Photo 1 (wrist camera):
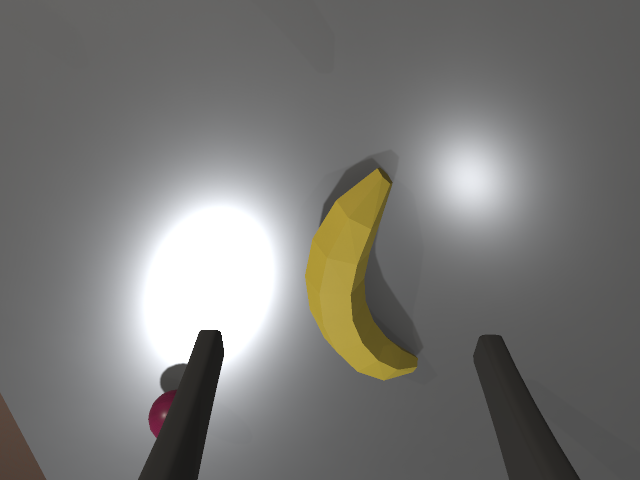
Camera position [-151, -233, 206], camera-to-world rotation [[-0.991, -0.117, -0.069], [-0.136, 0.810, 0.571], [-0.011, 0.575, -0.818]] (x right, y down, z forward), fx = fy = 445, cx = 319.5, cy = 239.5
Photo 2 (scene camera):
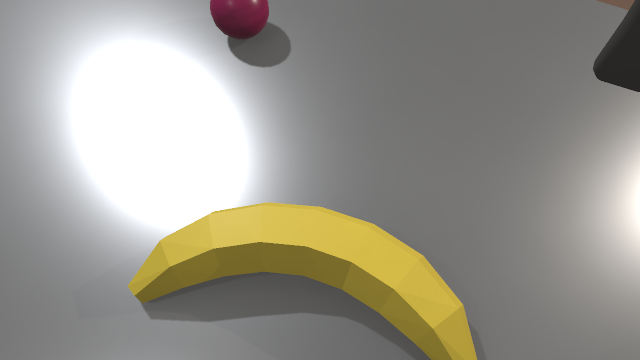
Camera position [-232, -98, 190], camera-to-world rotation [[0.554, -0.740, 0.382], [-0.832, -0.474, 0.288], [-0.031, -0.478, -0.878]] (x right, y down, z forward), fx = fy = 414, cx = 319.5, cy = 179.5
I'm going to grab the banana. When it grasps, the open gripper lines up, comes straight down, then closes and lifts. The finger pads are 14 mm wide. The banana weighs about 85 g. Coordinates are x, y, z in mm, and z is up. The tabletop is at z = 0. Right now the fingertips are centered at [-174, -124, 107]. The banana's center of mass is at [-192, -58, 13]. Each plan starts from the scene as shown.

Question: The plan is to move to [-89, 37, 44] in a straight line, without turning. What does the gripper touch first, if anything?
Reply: Nothing

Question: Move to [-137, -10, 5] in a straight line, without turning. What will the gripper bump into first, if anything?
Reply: The banana

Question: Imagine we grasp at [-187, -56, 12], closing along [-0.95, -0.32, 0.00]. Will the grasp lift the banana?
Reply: Yes.

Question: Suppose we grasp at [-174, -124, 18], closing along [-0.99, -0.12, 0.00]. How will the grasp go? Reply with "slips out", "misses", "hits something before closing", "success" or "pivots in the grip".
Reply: slips out

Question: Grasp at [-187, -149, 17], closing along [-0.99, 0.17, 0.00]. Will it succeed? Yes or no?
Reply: No

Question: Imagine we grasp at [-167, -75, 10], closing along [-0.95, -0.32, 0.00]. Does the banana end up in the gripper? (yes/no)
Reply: yes

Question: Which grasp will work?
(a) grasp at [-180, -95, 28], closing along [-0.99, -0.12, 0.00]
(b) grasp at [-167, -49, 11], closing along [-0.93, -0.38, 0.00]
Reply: (b)

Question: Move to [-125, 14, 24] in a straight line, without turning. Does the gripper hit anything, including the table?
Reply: No.
